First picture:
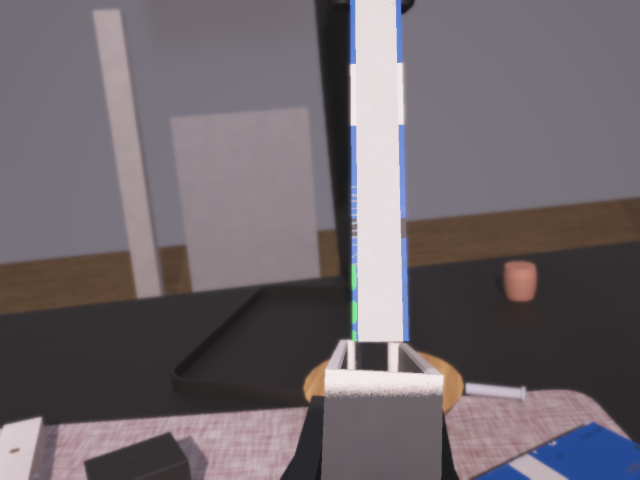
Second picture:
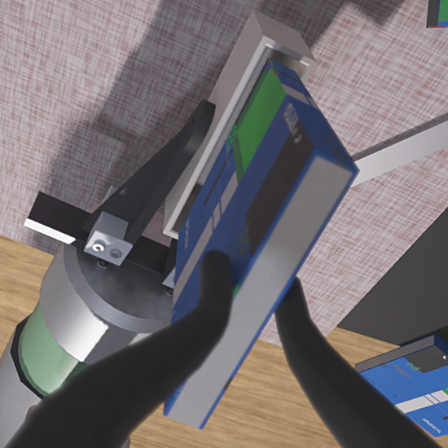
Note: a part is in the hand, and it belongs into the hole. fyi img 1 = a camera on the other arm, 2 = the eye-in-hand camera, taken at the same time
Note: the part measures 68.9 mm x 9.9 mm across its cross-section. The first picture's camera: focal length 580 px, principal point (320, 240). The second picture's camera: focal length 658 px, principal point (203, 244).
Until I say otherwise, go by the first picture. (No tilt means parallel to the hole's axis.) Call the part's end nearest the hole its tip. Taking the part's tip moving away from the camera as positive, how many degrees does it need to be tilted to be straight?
4°

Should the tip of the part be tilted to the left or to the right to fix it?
The tip should be tilted to the left.

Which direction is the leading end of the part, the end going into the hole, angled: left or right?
right
